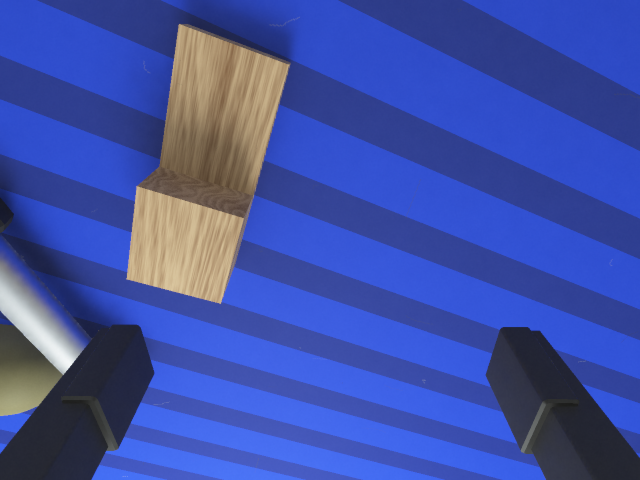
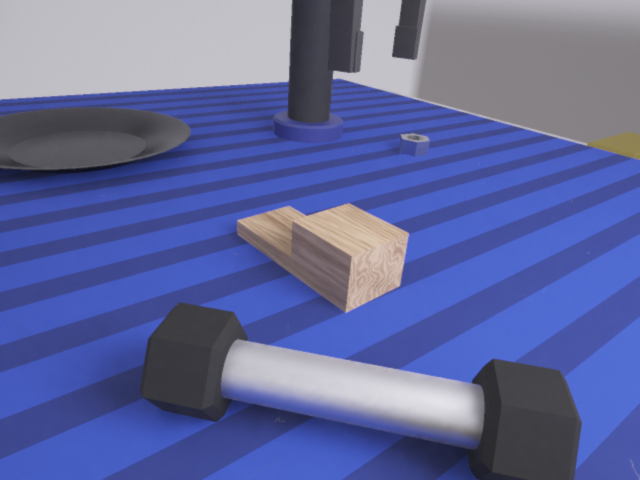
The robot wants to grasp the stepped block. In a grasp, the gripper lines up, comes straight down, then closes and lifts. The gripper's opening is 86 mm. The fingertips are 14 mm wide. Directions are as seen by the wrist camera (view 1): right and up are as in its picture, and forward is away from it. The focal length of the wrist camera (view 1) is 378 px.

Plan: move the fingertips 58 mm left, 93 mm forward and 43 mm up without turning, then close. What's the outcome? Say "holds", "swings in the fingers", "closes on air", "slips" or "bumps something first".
holds

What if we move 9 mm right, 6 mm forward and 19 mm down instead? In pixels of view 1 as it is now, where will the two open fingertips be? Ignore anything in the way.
(190, 416) and (514, 418)

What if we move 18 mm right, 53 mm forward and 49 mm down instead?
(256, 435) and (477, 437)

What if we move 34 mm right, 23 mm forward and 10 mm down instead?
(290, 359) and (565, 360)

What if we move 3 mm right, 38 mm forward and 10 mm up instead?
(207, 289) and (452, 291)

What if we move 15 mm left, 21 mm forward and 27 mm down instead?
(129, 419) and (410, 421)

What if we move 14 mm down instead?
(148, 405) and (491, 407)

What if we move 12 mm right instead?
(194, 349) and (537, 351)
